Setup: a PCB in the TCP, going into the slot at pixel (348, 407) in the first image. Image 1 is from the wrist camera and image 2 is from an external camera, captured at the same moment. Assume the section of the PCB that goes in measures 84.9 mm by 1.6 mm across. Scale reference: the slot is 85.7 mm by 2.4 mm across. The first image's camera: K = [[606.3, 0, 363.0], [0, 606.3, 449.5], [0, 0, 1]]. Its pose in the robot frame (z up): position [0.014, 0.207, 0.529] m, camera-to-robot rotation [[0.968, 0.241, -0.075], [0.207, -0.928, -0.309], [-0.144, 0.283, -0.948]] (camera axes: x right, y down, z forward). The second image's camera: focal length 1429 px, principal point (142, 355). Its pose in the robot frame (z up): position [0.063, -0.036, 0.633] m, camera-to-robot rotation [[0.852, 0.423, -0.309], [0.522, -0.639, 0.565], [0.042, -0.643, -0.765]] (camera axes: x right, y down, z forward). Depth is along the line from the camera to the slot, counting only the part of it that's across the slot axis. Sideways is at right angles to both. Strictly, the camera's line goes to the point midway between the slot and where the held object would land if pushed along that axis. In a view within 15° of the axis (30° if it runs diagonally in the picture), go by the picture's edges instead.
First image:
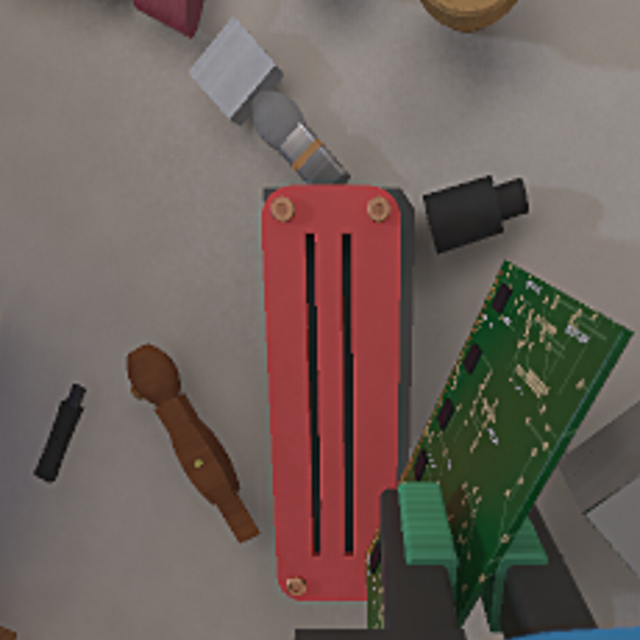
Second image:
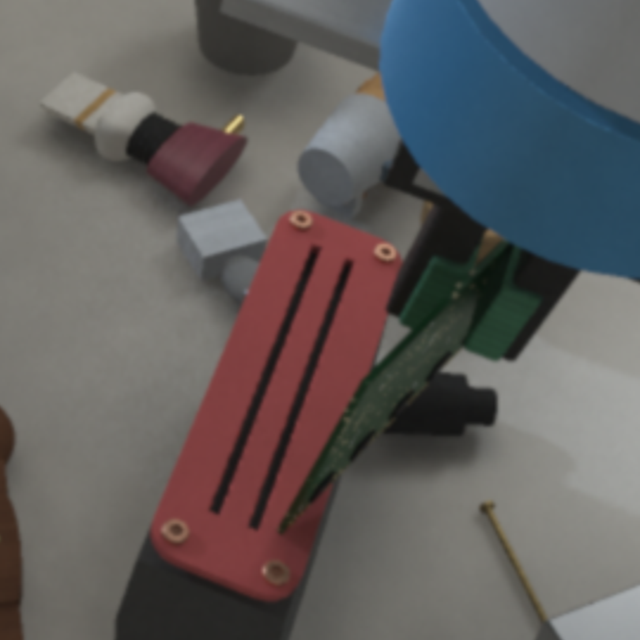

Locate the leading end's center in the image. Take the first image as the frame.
(430, 422)
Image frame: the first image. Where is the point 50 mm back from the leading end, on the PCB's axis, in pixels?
(461, 525)
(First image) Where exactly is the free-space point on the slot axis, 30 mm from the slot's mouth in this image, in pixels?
(344, 438)
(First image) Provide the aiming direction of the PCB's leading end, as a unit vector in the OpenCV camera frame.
[-0.01, -0.41, 0.91]
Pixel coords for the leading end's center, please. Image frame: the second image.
(395, 412)
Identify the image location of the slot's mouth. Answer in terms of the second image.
(305, 383)
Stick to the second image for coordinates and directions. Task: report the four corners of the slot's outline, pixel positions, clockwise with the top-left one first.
(344, 260), (353, 264), (260, 525), (249, 521)
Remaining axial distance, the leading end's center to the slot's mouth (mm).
5.3 mm
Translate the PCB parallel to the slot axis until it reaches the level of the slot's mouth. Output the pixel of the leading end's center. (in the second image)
(388, 425)
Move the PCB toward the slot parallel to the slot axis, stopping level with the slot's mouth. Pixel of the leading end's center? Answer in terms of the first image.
(428, 417)
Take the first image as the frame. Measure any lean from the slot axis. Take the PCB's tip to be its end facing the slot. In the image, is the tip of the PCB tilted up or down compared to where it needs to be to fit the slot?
up
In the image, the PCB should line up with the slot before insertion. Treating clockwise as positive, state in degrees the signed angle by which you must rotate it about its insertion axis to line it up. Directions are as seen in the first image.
-22°
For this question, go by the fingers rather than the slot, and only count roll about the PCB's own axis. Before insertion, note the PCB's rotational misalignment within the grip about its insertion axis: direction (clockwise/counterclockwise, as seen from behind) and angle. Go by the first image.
Clockwise, 22°
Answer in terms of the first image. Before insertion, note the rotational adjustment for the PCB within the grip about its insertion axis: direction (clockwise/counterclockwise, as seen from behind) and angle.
Counterclockwise, 22°
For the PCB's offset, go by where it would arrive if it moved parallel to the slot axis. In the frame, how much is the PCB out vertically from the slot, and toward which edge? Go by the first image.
2.6 mm, toward the bottom edge
